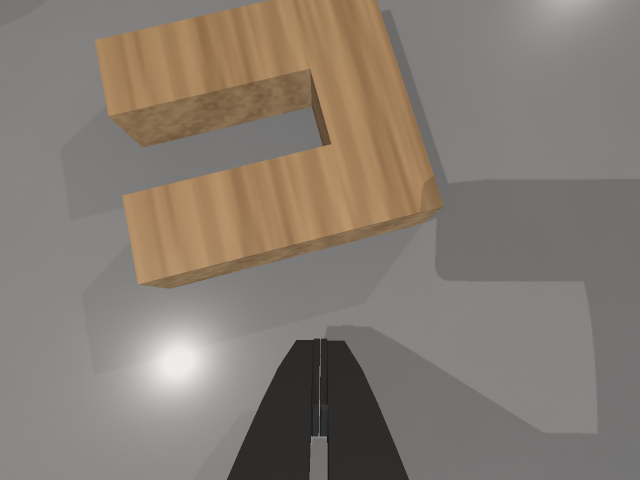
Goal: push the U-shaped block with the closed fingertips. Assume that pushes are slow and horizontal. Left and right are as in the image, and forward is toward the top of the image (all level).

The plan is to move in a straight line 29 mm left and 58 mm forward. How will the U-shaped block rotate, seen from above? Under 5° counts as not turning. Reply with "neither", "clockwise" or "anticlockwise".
clockwise

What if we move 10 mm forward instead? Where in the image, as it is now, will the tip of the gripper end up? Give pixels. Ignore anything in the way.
(319, 319)
